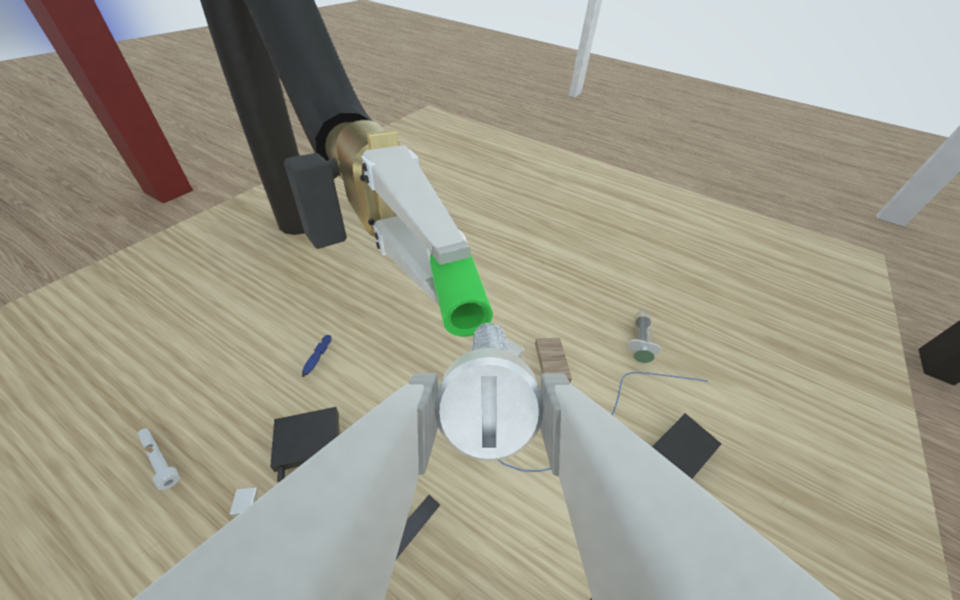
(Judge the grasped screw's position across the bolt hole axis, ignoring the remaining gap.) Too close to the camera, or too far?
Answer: Too far.
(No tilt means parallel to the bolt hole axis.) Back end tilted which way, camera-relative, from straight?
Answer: Toward the camera.
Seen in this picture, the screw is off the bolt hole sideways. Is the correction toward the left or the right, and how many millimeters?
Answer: Toward the left, 6.9 mm
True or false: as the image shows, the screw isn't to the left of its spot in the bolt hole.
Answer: True
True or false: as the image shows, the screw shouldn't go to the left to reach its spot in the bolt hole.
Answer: False
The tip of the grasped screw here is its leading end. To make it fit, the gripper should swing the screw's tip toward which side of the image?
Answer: Left
